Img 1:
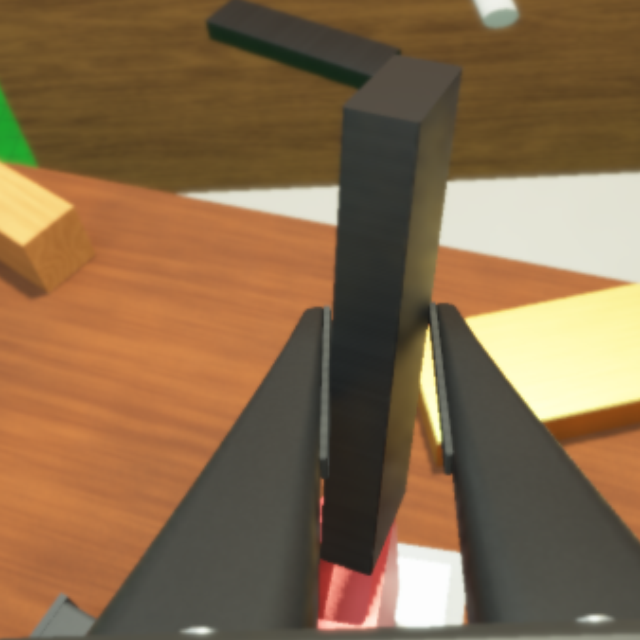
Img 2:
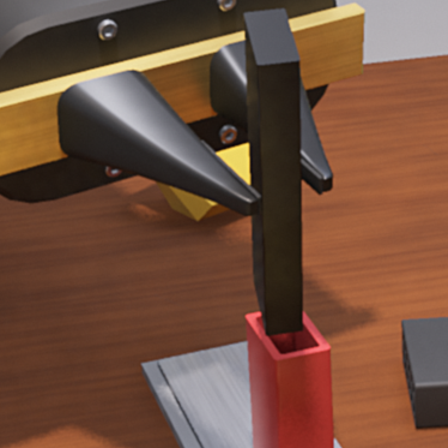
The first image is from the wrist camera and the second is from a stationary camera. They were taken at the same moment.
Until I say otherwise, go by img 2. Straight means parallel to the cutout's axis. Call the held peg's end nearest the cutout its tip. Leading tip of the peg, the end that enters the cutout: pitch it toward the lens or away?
Toward the lens
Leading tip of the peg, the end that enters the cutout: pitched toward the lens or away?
Away
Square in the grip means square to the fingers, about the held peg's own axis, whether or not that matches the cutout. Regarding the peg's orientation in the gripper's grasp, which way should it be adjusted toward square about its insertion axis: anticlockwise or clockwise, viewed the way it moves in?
Anticlockwise
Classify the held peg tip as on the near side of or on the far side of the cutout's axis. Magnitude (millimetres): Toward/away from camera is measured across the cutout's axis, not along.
4.8 mm to the near side
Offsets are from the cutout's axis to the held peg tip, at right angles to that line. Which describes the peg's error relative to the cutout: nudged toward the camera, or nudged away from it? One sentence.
It's nudged toward the camera.
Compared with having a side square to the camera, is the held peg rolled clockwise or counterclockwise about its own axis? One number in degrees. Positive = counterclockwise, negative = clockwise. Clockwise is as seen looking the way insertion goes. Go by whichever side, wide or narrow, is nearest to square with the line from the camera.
9
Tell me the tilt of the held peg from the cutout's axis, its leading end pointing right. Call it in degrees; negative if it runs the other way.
-1
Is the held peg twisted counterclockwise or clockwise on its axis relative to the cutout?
Clockwise
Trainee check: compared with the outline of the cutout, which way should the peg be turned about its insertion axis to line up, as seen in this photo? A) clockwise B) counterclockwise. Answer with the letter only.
B
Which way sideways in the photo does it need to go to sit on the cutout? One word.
right
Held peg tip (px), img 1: (364, 522)
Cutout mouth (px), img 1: (346, 563)
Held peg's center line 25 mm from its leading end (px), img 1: (374, 422)
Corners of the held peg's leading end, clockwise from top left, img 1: (359, 475), (406, 490), (370, 576), (318, 558)
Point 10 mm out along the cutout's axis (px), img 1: (342, 542)
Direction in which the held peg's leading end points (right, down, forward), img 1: [-0.06, 0.82, 0.56]
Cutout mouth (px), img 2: (287, 331)
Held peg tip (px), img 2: (277, 304)
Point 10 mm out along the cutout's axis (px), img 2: (285, 296)
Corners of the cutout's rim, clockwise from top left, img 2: (254, 317), (293, 309), (320, 346), (280, 355)
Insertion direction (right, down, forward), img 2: [0.03, 0.95, 0.31]
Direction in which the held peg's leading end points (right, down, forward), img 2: [-0.01, 0.82, 0.57]
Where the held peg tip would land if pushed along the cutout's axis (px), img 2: (279, 341)
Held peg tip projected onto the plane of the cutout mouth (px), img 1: (367, 545)
